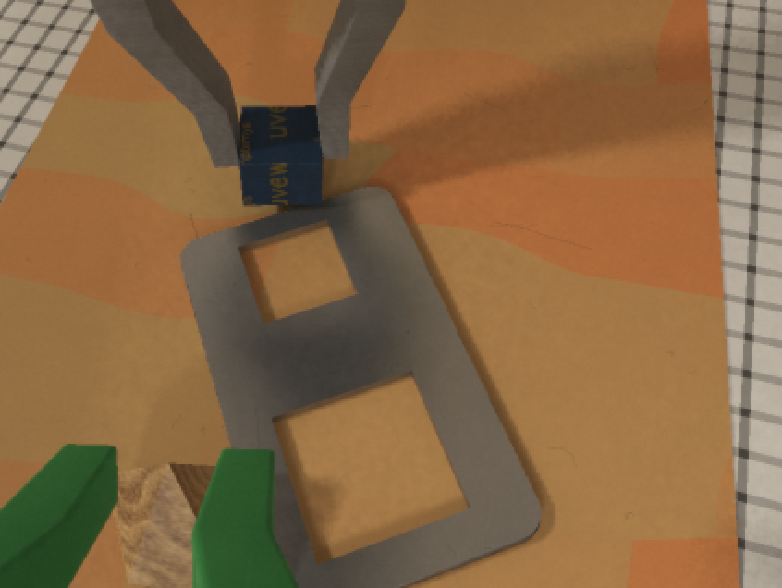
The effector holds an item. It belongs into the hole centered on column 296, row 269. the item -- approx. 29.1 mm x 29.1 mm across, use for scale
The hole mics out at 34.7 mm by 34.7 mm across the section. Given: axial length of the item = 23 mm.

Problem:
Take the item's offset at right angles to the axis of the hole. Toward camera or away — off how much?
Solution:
40.4 mm away from the camera.
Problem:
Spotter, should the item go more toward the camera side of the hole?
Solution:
Yes
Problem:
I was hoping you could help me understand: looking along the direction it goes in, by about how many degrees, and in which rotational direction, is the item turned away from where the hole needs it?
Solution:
16° clockwise
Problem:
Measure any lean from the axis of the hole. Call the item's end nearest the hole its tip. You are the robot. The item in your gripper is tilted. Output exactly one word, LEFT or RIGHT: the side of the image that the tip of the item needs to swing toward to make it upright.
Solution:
RIGHT
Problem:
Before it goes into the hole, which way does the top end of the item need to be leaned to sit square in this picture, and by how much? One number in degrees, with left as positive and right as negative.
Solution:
6°
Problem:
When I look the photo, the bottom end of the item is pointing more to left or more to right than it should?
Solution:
left
